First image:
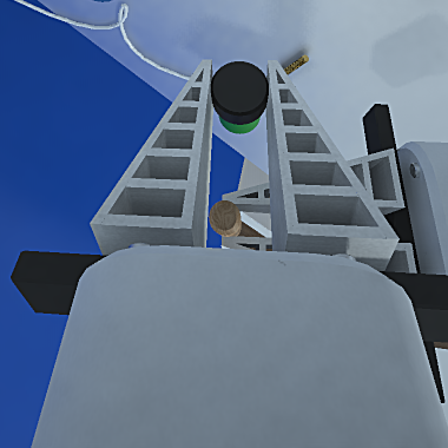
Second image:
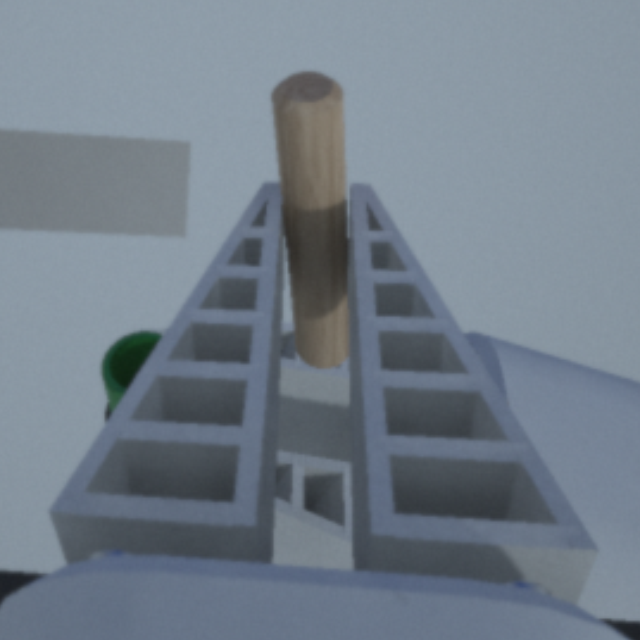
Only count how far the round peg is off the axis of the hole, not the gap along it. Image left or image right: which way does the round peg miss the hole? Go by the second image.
Image right
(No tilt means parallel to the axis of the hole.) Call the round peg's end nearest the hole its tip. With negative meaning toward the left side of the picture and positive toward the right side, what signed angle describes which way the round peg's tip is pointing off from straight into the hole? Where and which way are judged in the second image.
+3°
